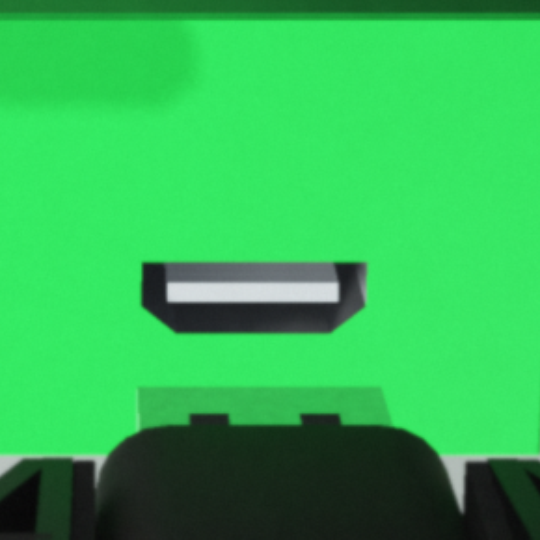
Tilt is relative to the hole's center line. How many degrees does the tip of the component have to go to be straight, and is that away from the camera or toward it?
3°, toward the camera
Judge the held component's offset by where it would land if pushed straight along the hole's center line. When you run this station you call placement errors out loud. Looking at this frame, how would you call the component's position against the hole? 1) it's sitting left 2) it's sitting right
1
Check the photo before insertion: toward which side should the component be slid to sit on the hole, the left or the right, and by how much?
The right, 1 mm
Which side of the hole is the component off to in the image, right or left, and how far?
Left, 1 mm
